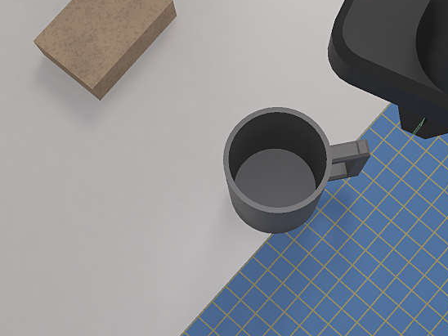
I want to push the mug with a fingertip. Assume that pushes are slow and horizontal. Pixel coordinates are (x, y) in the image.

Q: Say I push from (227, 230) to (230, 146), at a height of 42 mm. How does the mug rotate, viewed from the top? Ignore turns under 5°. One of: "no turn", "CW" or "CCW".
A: CW

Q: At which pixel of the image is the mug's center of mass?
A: (284, 175)
